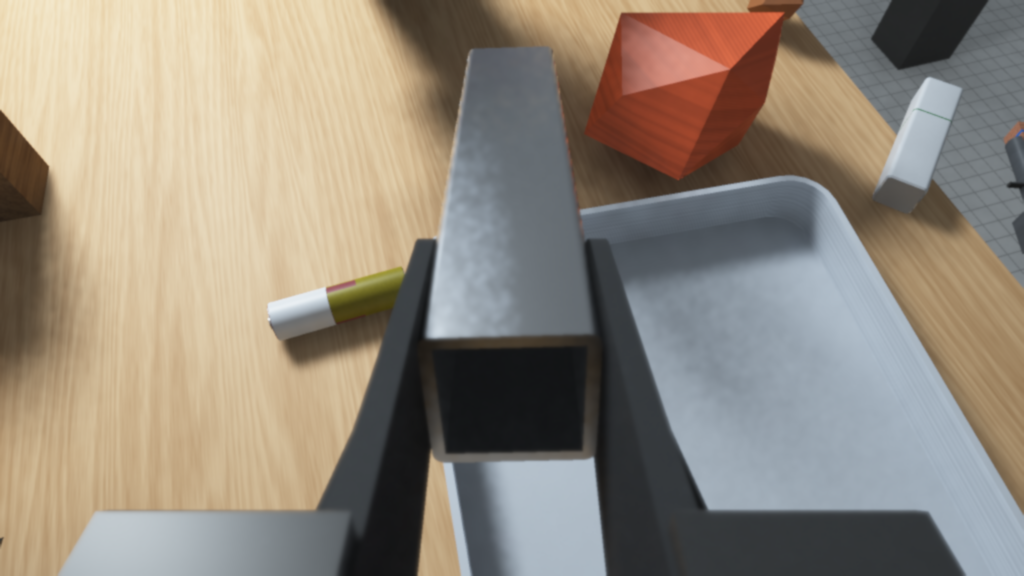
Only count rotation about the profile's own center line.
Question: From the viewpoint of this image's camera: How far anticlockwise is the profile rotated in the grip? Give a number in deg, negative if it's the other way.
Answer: 2
